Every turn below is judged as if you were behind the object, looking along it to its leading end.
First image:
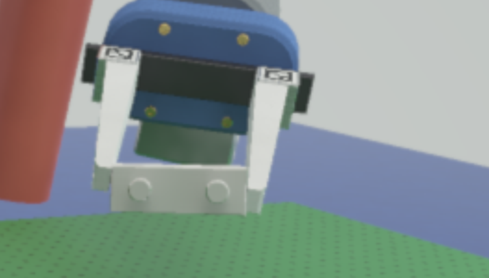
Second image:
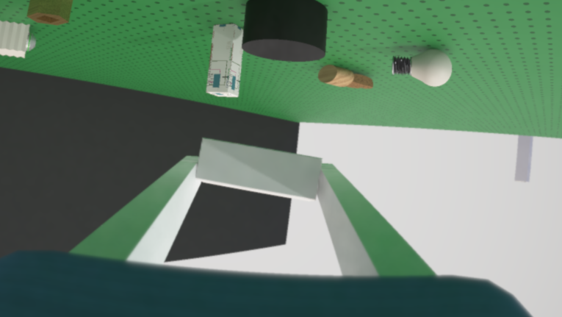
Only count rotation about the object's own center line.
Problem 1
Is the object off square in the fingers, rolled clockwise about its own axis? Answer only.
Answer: Yes
